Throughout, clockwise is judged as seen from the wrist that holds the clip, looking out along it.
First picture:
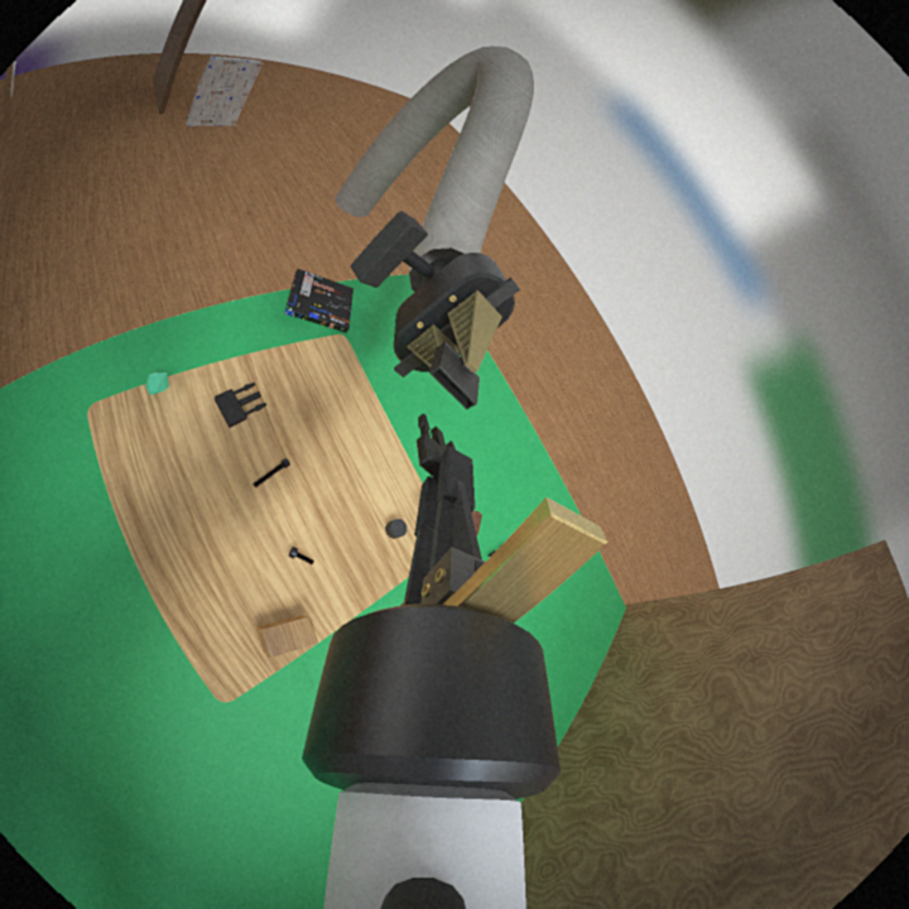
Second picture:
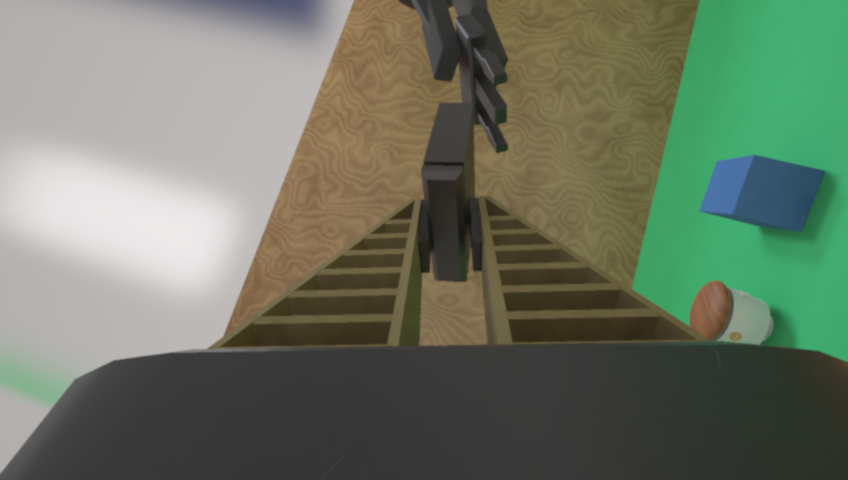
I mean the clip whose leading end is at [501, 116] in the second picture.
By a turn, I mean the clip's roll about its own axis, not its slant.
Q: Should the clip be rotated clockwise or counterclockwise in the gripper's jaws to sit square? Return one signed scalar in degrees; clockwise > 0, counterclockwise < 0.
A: -20.9
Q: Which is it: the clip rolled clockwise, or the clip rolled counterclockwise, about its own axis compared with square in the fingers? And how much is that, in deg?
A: Clockwise, 20.9 degrees
